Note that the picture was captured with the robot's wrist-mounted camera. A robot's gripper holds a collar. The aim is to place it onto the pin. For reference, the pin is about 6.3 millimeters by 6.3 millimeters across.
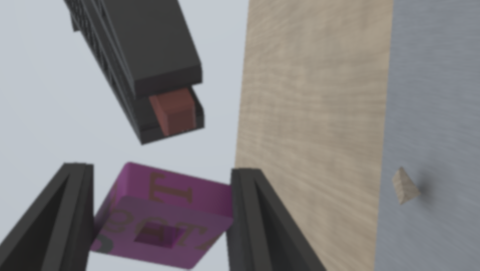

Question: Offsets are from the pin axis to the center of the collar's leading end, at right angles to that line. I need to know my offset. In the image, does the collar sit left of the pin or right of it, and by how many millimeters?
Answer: Left of it, 9 mm

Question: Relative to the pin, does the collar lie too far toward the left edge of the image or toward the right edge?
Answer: It lies too far toward the left edge.

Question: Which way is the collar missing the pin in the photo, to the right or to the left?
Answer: It's missing it to the left.

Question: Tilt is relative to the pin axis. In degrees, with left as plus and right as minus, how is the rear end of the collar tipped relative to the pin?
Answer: +20.3°

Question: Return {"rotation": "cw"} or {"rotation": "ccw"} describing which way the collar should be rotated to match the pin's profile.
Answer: {"rotation": "ccw"}

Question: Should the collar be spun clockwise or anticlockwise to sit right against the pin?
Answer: anticlockwise

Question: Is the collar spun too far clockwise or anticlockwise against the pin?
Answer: clockwise

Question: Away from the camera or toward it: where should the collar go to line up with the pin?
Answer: Toward it

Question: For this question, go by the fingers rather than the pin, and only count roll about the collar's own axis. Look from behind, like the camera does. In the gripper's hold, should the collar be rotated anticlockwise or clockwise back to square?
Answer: It should be rotated anticlockwise by 19.0 degrees.

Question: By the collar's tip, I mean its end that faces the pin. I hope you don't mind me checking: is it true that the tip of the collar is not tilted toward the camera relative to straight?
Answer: No

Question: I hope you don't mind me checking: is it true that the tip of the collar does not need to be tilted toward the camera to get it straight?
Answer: Yes
